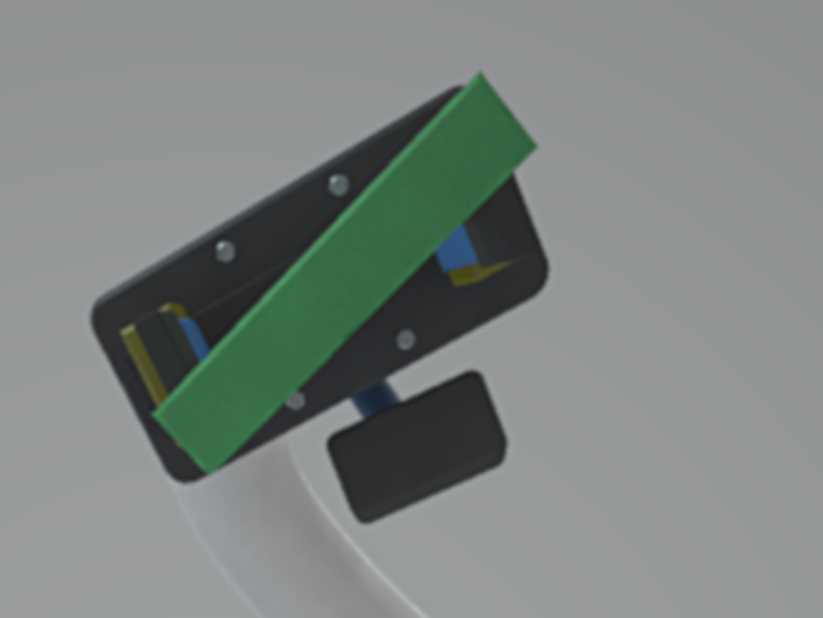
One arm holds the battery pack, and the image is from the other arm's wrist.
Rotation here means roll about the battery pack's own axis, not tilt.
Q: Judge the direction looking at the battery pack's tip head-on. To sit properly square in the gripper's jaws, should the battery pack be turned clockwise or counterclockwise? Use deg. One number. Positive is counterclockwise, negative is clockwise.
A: -16
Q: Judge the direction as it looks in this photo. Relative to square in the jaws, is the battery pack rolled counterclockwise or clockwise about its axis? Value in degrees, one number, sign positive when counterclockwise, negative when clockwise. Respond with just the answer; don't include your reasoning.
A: +16
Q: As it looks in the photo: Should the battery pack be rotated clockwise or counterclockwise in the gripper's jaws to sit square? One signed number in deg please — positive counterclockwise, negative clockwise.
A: -16
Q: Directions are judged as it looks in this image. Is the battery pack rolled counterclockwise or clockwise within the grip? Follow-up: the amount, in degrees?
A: counterclockwise, 16 deg
